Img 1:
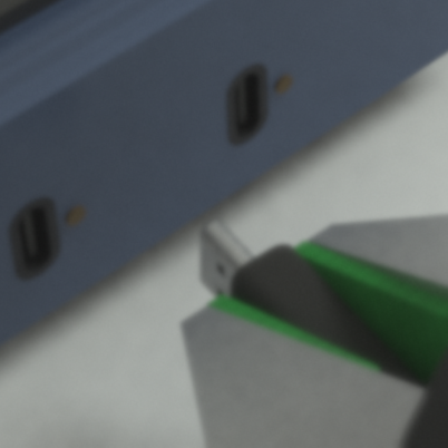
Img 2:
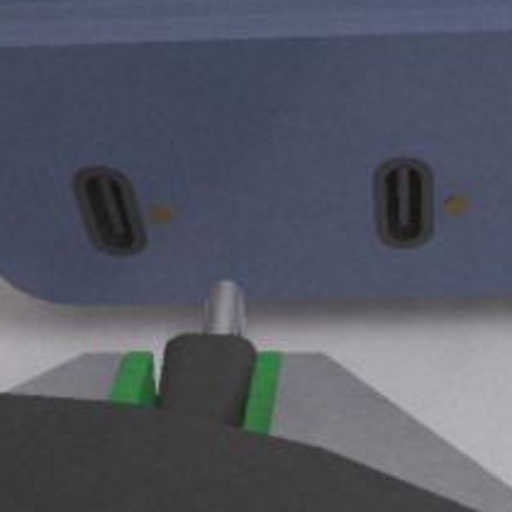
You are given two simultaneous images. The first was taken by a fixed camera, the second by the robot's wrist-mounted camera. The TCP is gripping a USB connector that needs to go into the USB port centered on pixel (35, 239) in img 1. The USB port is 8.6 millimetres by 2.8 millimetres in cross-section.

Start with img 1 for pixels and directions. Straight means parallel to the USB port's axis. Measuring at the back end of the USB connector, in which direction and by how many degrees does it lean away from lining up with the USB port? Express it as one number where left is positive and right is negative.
+2°
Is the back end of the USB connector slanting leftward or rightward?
It slants leftward.
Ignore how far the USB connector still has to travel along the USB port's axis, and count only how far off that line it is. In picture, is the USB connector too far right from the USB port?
Yes
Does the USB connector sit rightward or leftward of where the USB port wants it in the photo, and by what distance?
Rightward, 10 mm
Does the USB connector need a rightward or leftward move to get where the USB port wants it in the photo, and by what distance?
Leftward, 10 mm
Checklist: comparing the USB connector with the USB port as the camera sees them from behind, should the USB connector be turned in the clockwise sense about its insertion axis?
No
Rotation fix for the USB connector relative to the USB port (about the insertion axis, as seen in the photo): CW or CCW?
CCW
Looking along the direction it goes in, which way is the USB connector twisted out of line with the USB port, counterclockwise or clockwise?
It's twisted 2° clockwise out of line.
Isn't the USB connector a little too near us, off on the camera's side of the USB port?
No
